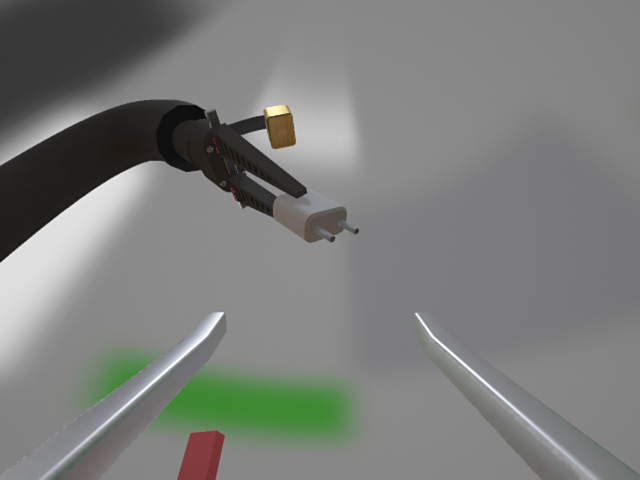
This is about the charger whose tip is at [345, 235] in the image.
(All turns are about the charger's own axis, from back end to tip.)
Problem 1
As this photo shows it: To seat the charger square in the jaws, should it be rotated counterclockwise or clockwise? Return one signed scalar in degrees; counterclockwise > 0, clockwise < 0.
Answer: 17
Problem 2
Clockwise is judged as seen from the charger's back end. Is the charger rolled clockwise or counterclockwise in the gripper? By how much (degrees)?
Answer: 17 deg counterclockwise
